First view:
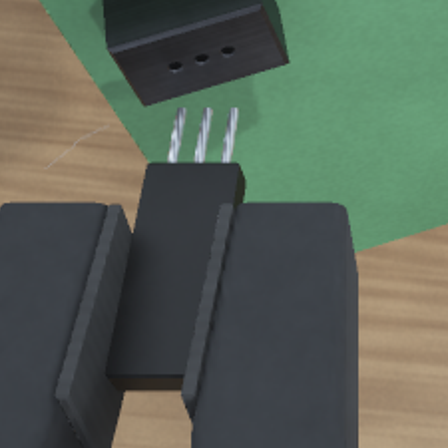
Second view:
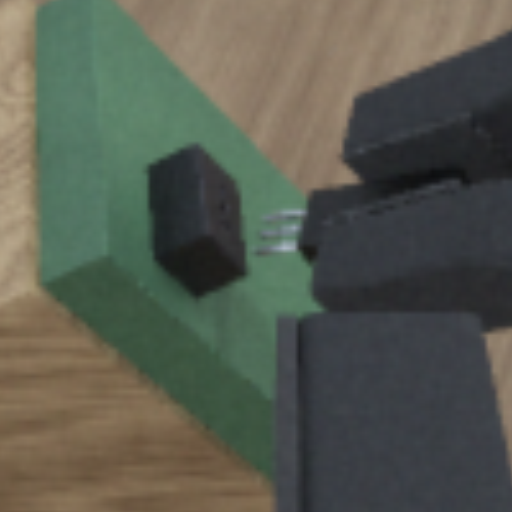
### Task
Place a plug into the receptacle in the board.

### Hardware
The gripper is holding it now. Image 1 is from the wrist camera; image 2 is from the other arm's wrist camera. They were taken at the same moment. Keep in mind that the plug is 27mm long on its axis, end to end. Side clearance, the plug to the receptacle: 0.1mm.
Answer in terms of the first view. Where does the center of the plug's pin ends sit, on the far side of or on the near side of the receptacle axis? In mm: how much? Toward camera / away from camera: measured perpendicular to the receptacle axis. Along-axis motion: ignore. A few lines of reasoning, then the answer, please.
The first view: leading end at x=208, y=110, receptacle at x=201, y=59
The second view: leading end at x=260, y=235, receptacle at x=223, y=207
Let g be the gap along the axis, d the offset away from the first view's camera, and s the offset to the right in the first view
s ≈ -0.1 mm
In the first view it looks 5.0 mm out along the axis: 0.77 g + 0.64 d = 5.0
In the second view it looks 5.0 mm across the axis (down is positive): 0.84 d - 0.55 s = 5.0
Solving: g = 1.6 mm, d = 5.9 mm
Answer: 5.9 mm to the far side

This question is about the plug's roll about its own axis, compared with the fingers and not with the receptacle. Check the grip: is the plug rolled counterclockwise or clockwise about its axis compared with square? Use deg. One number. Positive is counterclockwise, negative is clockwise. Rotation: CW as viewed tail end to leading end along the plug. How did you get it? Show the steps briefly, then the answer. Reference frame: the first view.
Across its leading end, its midline runs from x=177, y=110 to x=239, y=110
Square in the fingers, that would run from x=177, y=110 to x=239, y=110
So it's rolled about 0°
Answer: 0

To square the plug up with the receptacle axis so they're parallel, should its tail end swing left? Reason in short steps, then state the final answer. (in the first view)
Leading end at x=208, y=110
20 mm back along its center line: x=173, y=306
If it were straight, that would be at x=233, y=290
The difference has a component of 61.8 px left
At about 11.87 px/mm, that's 61.8 / 11.87 = 5.2 mm
Its tail end leans asin(5.2 / 20) = 15° that way, so its leading end points right
Answer: No

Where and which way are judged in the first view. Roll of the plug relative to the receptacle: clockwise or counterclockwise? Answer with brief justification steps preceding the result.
Across its leading end, its midline runs from x=177, y=110 to x=239, y=110
Matched to the receptacle, that would run from x=178, y=112 to x=238, y=108
So it's rolled about 7° clockwise
Answer: Clockwise

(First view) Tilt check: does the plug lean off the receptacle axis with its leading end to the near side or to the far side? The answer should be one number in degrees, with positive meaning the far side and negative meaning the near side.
-6
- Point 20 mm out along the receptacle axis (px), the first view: x=227, y=239
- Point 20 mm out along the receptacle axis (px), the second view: x=367, y=139
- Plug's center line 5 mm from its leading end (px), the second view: x=296, y=230
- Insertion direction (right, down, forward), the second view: [-0.85, 0.43, 0.30]
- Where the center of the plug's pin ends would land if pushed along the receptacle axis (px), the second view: x=249, y=240
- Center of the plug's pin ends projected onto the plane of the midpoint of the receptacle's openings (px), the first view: x=206, y=97

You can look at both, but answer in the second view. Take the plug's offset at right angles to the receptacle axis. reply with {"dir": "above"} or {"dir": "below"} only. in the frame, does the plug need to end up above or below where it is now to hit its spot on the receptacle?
{"dir": "above"}

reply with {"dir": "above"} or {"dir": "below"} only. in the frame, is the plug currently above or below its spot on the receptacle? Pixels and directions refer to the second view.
{"dir": "below"}
